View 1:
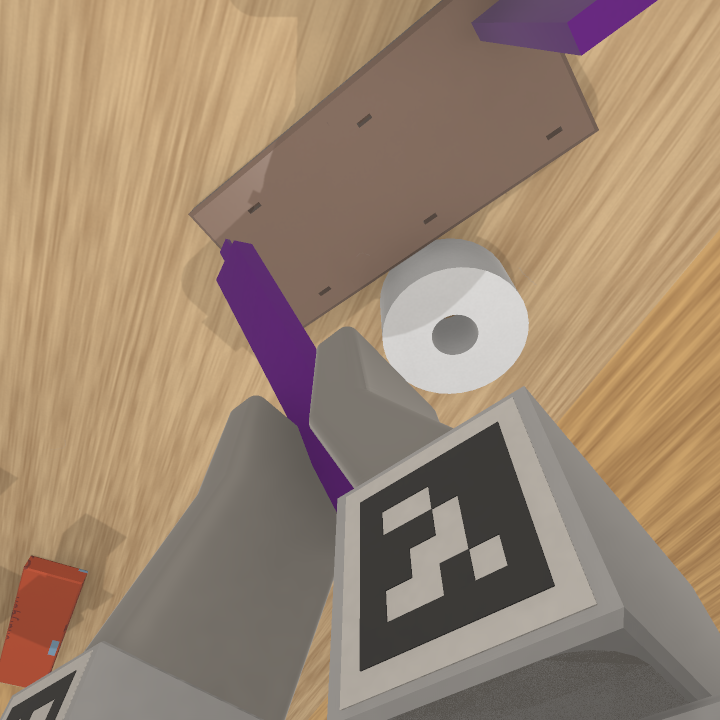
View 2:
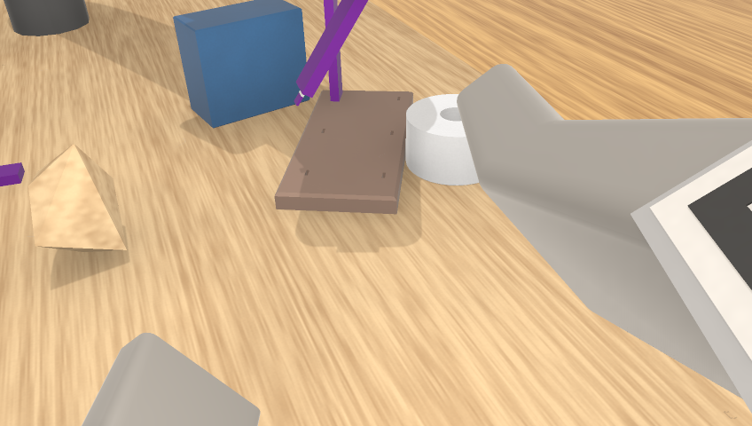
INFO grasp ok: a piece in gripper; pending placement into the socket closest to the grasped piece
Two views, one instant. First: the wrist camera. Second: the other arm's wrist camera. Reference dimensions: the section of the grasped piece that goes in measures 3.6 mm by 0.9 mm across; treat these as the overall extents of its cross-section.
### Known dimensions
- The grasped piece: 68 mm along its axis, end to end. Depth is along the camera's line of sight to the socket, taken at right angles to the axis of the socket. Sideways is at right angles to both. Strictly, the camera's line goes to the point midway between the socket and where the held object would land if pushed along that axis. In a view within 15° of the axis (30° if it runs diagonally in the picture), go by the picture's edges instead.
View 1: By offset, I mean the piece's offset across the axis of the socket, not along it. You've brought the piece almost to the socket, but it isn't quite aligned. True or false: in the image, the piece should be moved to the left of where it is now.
False
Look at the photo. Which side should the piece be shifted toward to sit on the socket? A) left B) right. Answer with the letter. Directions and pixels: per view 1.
B
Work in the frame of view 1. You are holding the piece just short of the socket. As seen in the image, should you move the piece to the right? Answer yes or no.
Yes
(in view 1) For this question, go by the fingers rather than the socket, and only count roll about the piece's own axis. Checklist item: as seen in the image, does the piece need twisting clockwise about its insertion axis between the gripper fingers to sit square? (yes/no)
Yes
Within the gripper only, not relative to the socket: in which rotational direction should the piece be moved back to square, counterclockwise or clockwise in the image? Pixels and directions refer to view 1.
Clockwise
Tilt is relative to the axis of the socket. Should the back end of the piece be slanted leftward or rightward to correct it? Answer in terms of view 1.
It should be slanted leftward.
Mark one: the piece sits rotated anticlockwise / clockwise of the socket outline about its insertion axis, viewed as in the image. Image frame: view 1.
anticlockwise
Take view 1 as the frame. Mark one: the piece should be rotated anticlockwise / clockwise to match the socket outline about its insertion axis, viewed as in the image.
clockwise
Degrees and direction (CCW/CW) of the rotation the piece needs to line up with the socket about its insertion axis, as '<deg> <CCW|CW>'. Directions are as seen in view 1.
25 CW
